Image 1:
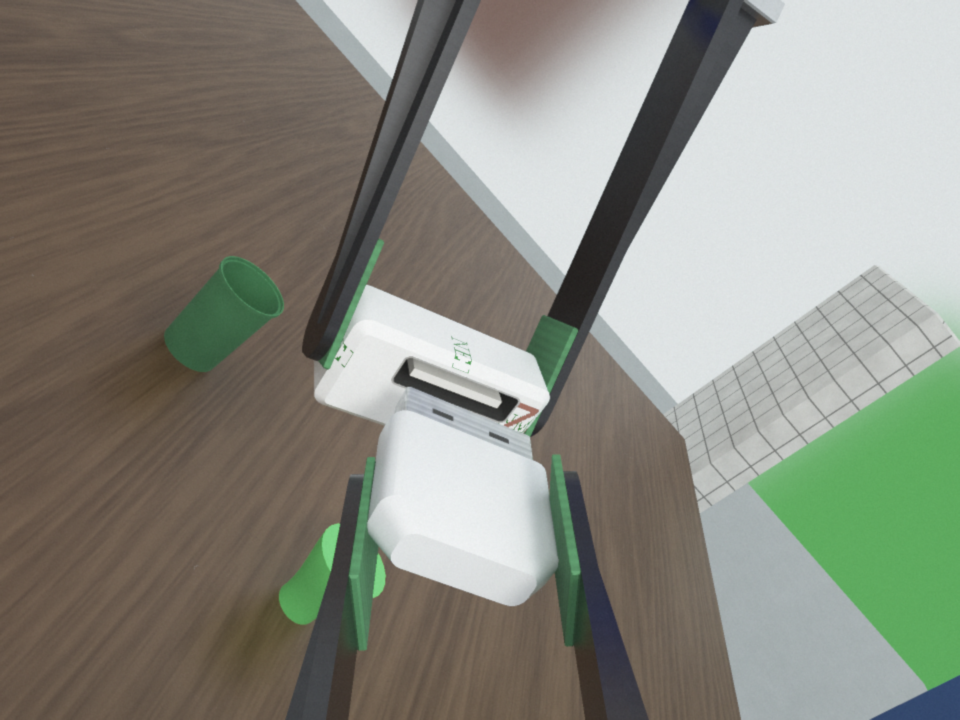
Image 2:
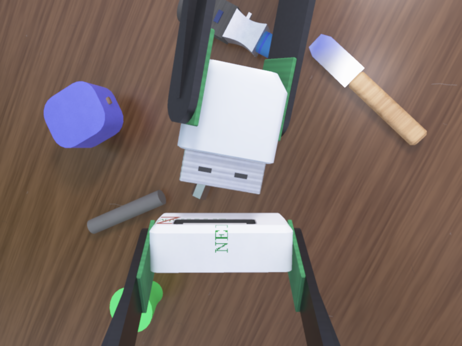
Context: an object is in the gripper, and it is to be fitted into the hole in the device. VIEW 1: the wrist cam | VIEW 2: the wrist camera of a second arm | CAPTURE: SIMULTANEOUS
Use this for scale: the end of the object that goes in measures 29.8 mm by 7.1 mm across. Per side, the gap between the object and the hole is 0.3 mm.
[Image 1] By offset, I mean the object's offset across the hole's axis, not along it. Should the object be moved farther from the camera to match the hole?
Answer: Yes
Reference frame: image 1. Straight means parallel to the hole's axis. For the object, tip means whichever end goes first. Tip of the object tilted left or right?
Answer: Right
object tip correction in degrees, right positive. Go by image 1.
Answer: -7
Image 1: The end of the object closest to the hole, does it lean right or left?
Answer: It leans right.
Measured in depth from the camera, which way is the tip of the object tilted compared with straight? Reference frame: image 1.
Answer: Away from the camera
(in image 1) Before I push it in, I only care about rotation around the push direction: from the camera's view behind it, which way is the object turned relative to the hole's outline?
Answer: Counterclockwise
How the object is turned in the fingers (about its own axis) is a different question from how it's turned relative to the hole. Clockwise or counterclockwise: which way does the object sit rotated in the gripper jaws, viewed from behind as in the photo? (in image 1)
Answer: Clockwise
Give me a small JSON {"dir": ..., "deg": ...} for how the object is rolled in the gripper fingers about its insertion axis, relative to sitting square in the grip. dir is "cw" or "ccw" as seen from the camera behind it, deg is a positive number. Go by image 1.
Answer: {"dir": "cw", "deg": 27}
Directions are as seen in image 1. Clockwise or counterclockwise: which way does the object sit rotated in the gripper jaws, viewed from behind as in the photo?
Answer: Clockwise
